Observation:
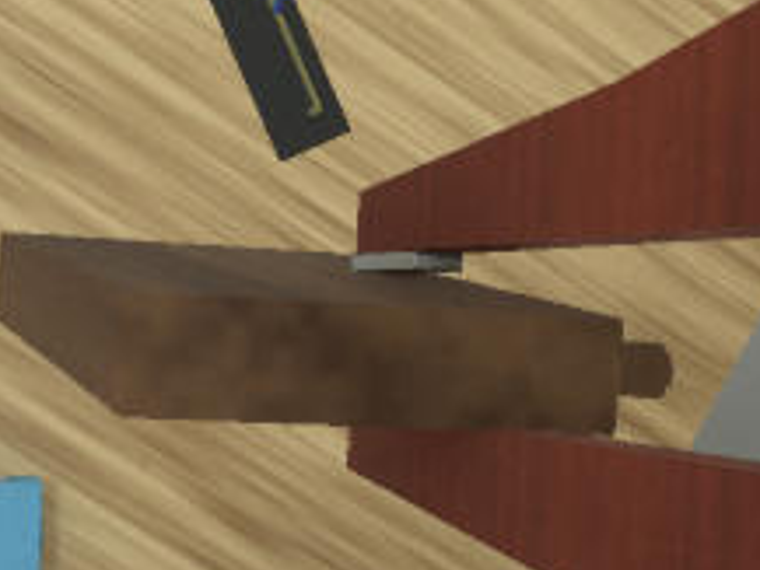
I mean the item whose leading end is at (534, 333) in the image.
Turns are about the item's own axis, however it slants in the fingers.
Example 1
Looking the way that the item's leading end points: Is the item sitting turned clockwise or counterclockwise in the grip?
clockwise

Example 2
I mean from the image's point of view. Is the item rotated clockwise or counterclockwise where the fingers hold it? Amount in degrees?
6° clockwise

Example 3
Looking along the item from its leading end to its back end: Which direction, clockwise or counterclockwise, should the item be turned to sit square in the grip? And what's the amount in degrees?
6° clockwise

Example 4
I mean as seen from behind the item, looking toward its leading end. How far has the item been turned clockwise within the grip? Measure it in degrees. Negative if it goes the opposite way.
6
